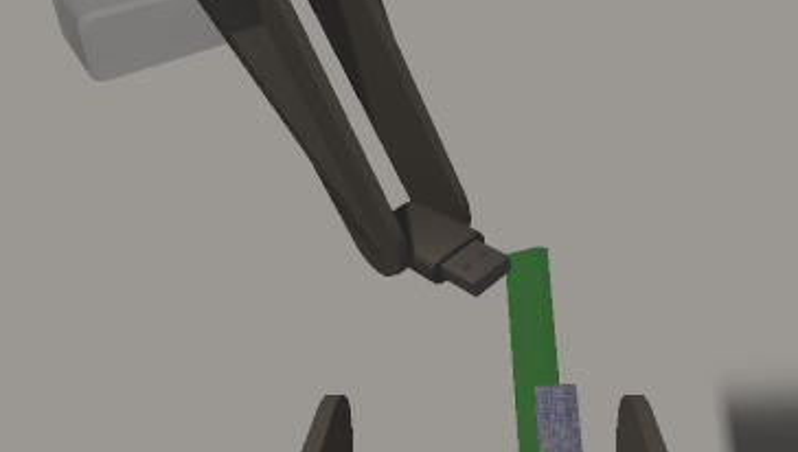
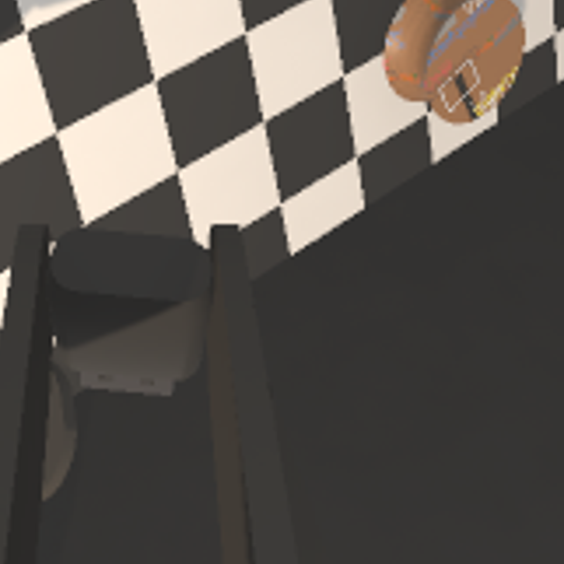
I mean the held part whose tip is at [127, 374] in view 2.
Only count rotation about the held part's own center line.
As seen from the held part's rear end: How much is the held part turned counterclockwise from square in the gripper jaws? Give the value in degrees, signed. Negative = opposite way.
-5

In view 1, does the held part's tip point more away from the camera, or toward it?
toward
